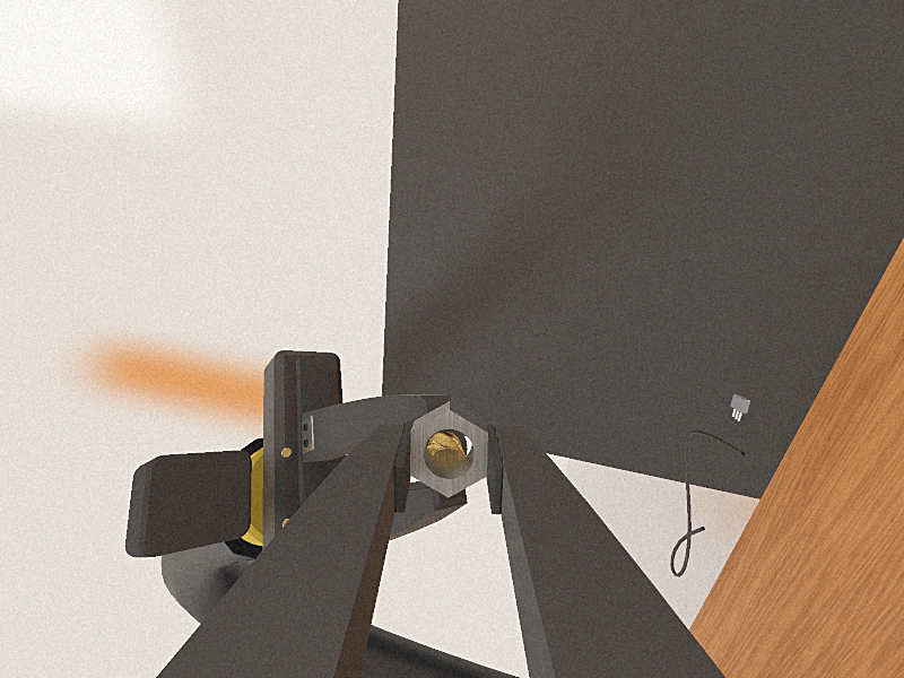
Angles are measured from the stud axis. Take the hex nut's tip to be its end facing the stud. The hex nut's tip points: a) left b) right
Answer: b
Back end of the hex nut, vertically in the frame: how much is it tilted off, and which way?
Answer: 6°, down
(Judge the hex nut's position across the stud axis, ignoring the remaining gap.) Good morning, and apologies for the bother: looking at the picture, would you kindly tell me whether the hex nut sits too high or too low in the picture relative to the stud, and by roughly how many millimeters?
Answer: Too high, by 7.9 mm
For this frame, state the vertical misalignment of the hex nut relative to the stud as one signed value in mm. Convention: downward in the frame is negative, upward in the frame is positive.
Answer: +7.9 mm
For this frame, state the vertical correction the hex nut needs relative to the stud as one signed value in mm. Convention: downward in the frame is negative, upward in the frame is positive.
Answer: -7.9 mm
